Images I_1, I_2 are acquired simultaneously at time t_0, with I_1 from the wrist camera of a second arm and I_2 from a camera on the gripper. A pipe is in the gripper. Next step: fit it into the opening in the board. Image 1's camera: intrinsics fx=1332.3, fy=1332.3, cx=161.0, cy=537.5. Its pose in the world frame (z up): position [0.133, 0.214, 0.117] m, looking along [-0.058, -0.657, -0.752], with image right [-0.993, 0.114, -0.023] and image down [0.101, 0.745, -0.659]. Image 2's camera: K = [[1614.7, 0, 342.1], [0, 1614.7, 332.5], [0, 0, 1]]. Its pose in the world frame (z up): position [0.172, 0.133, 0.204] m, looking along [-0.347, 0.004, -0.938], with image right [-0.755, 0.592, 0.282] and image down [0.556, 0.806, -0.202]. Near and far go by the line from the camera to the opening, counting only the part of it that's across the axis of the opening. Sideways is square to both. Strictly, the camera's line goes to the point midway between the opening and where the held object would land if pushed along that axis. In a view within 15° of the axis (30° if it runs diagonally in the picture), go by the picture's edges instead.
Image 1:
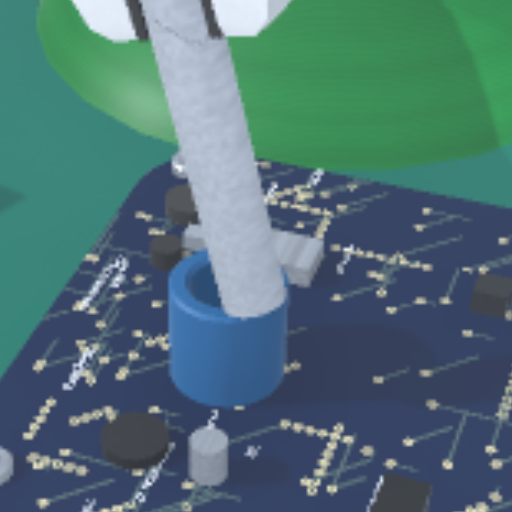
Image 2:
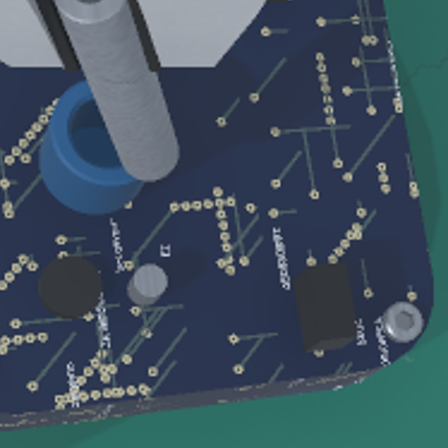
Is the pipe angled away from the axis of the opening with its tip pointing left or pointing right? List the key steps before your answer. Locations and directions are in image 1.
Tip at [254, 300]
30 mm back along its center line: [184, 20]
If it were straight, that would be at [264, 31]
The difference has a component of 81.5 px left
At about 11.09 px/mm, that's 81.5 / 11.09 = 7.3 mm
Its top leans asin(7.3 / 30) = 14° that way, so its tip points right
Final answer: right
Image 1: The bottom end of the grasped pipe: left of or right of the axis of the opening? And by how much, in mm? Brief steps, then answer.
Tip at [254, 300], opening at [228, 280]
Gap along the axis ≈ 1.1 mm
Pushed straight in, it lands at [254, 308]
Its miss has a component of 26.6 px right
Scale that way ≈ 9.32 px/mm
Offset = 26.6 / 9.32 = 2.9 mm
Final answer: right, 2.9 mm
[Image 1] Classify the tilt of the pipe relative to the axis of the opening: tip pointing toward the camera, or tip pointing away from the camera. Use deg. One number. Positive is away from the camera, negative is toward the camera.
-8
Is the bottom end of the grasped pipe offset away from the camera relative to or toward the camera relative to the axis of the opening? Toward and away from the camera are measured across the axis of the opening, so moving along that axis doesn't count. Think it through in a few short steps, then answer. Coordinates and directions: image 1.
Image 1: tip at [254, 300], opening at [228, 280]
Image 2: tip at [149, 152], opening at [108, 129]
Let g be the gap along the axis, d the offset away from image 1's camera, and s the offset to the right in image 1
s ≈ 2.9 mm
In image 1 it looks -2.0 mm out along the axis: 0.79 g + 0.61 d - 0.01 s = -2.0
In image 2 it looks 5.3 mm across the axis (right is positive): -0.76 d + 0.65 s = 5.3
Solving: g = 1.0 mm, d = -4.5 mm
Final answer: toward
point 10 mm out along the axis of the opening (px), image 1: [230, 202]
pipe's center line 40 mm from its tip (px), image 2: [98, 9]
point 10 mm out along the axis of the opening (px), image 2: [121, 100]
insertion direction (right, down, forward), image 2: [-0.28, 0.20, 0.94]
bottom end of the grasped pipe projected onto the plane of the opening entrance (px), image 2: [147, 155]
